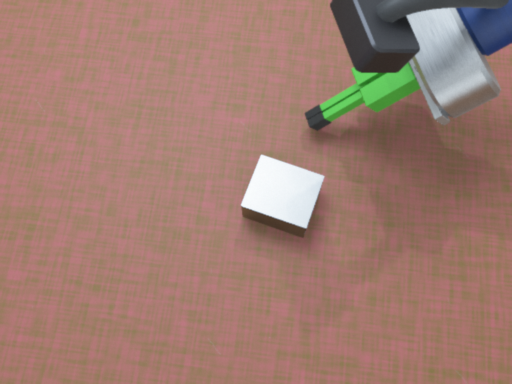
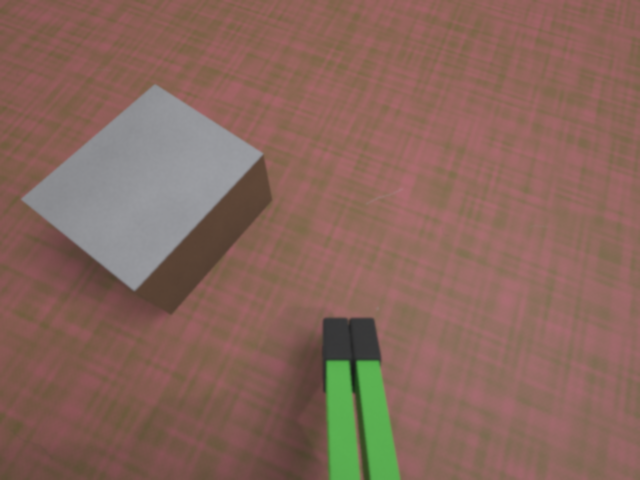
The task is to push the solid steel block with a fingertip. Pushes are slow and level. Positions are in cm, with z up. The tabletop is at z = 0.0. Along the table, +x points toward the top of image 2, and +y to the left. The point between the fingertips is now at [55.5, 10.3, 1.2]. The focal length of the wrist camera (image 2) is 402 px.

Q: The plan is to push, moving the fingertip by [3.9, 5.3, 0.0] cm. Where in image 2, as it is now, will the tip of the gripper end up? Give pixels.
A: [182, 213]

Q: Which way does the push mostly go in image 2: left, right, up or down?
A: left

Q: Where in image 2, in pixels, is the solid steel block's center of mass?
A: [163, 199]

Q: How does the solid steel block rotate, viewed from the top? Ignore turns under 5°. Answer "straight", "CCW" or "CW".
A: straight
